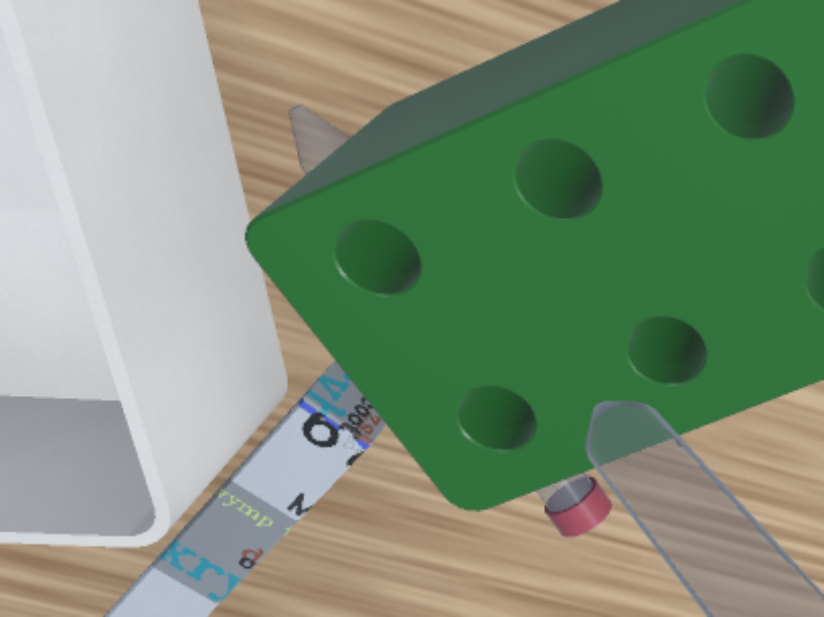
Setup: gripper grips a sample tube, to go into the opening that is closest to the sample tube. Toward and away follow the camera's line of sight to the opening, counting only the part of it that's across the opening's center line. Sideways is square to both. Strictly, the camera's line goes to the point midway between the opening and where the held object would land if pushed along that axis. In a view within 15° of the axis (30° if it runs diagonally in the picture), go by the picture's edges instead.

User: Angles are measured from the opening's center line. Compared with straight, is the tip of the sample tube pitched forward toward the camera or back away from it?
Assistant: The tip is pitched back away from the camera.
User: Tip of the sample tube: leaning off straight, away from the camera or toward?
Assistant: Away
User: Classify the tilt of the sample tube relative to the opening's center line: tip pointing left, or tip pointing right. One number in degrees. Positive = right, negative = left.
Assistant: -26
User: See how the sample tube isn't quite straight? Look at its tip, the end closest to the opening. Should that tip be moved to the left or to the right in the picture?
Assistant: Right
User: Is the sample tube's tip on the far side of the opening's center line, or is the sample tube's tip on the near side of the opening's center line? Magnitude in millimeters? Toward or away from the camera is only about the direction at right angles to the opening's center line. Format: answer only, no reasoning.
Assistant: 7.1 mm to the near side
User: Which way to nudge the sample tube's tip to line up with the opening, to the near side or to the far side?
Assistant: Far side
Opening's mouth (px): [666, 351]
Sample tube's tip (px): [602, 410]
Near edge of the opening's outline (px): [678, 320]
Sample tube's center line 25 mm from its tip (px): [669, 491]
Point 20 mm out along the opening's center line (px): [641, 418]
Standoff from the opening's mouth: 31.8 mm
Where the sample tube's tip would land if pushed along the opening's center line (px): [649, 304]
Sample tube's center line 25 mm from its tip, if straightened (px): [554, 523]
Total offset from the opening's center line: 8.8 mm
